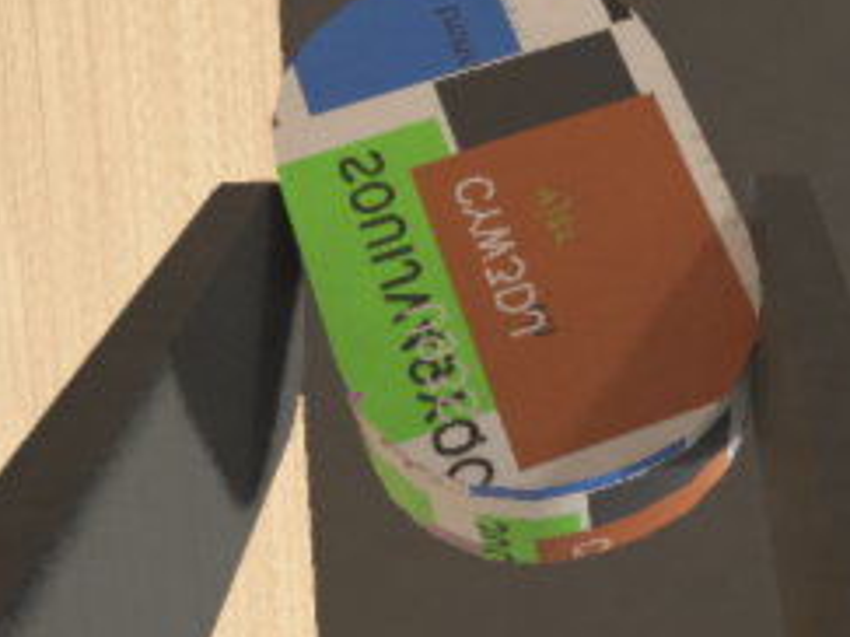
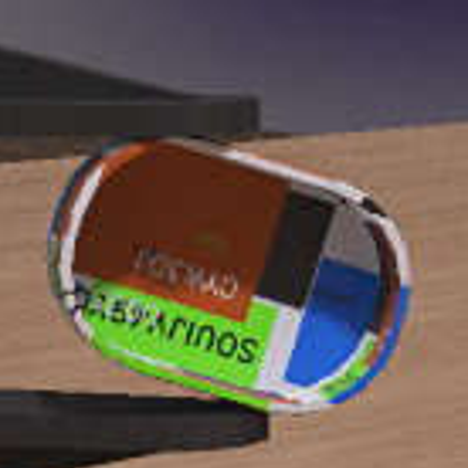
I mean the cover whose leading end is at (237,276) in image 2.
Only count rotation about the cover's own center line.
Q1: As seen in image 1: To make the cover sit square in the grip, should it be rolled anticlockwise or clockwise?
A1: clockwise

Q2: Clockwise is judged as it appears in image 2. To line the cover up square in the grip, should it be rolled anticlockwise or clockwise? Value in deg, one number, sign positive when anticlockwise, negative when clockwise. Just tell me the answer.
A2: +20

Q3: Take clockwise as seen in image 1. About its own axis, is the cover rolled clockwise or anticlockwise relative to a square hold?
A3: anticlockwise

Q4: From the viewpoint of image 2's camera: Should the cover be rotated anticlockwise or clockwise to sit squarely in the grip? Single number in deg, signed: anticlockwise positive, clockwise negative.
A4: +20
